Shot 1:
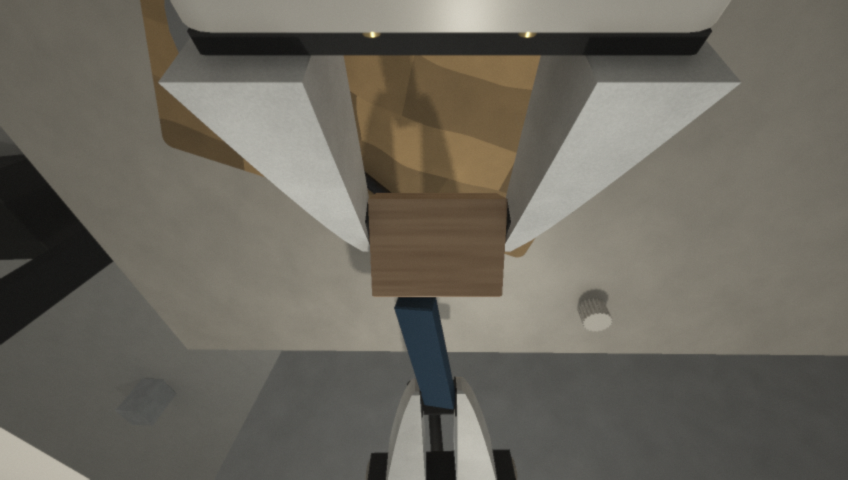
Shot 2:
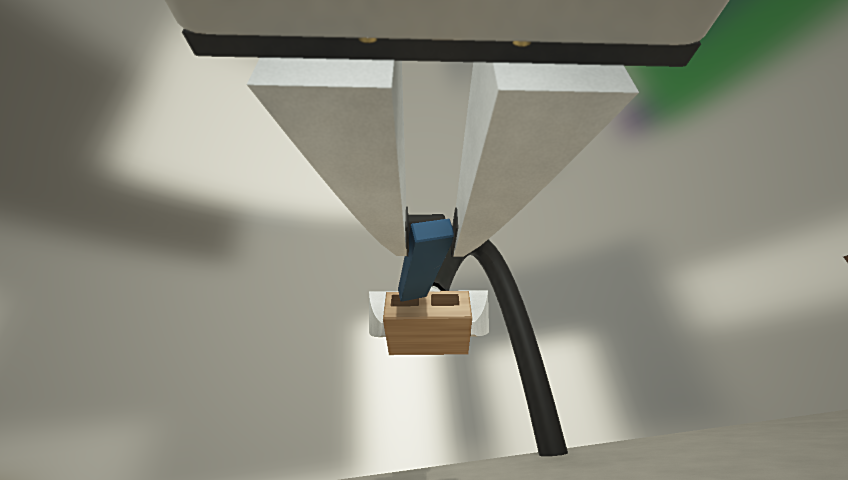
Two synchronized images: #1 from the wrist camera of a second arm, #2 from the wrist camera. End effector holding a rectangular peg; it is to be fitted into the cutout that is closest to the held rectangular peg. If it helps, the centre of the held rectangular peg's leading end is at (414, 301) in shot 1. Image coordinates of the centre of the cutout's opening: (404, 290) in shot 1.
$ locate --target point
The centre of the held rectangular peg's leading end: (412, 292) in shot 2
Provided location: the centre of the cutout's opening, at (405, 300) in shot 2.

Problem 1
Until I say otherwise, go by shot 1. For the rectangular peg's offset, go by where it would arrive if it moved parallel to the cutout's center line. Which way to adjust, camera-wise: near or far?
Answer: Far.
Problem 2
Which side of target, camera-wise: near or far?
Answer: Near.
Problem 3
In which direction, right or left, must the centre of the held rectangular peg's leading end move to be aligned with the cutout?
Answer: left
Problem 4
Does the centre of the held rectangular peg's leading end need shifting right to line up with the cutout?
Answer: no
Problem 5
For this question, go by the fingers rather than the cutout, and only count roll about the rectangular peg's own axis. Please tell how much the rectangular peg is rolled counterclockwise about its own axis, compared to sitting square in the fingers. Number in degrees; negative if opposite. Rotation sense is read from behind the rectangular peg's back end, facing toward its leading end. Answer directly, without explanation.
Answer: 14
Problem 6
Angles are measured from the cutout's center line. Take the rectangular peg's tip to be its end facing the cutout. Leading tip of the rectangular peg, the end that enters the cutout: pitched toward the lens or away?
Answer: Toward the lens
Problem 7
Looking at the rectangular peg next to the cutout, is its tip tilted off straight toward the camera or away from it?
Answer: Its tip is tilted off toward the camera.
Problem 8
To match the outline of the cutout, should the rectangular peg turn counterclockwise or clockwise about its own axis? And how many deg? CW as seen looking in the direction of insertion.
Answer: clockwise, 15°
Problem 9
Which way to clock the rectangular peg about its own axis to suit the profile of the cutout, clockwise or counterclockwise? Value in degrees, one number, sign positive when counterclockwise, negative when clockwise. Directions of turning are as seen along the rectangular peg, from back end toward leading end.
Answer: -15
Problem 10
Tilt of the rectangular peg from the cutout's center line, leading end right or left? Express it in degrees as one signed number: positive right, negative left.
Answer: -10
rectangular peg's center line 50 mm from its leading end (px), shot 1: (430, 360)
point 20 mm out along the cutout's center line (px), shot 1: (404, 326)
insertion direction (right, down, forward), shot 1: [0.00, -0.97, -0.23]
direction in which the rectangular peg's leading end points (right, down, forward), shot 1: [-0.16, -0.80, -0.58]
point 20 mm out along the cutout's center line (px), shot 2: (403, 281)
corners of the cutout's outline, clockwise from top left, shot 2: (391, 294), (419, 294), (418, 306), (390, 306)
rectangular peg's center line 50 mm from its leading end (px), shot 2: (421, 266)
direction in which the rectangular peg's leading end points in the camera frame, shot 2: [-0.14, 0.47, 0.87]
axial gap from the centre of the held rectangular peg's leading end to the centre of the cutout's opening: 4.2 mm
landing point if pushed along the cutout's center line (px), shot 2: (412, 296)
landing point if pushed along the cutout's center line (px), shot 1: (414, 293)
